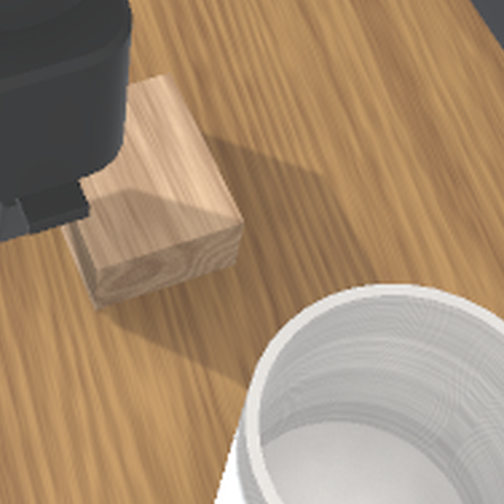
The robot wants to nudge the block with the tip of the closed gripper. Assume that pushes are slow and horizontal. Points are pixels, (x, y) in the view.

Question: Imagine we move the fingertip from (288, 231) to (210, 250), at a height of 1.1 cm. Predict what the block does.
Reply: It slides, and turns clockwise by about 15° (seen from above).
